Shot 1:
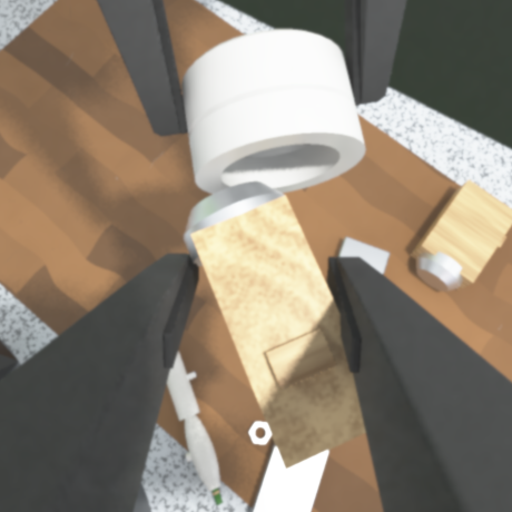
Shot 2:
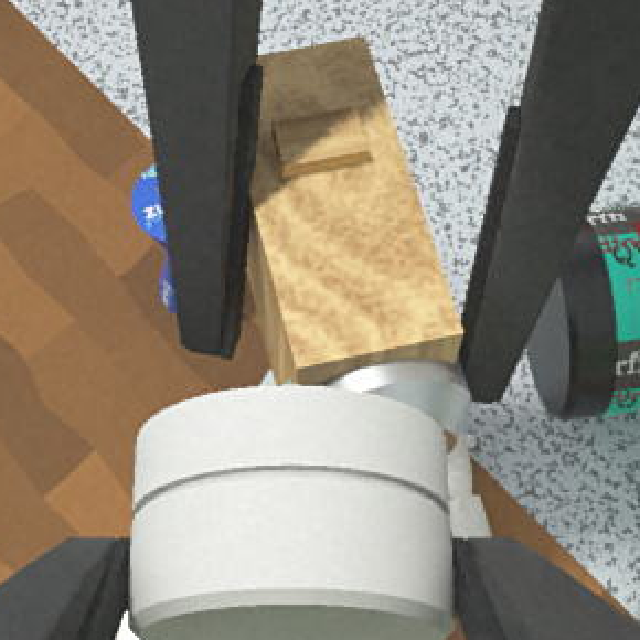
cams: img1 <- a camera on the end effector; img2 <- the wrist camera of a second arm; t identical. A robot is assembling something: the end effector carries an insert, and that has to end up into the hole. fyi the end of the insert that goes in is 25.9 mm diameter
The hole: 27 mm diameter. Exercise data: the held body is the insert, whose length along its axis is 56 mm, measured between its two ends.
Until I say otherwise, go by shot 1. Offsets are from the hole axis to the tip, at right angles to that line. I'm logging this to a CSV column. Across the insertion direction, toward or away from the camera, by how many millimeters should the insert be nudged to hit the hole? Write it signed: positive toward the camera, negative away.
9.0

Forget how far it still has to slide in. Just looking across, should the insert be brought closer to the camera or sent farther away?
closer

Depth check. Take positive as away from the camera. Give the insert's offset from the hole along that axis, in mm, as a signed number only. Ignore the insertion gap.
+9.0

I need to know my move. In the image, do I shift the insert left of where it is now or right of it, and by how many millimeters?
Right of it, 13.3 mm

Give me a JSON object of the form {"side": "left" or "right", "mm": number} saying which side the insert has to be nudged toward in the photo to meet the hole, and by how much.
{"side": "right", "mm": 13.3}

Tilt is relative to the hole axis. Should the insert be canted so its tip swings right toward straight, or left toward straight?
Right

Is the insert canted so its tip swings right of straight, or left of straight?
Left

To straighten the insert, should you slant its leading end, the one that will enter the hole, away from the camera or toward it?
away

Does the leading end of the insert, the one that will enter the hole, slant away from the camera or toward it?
toward
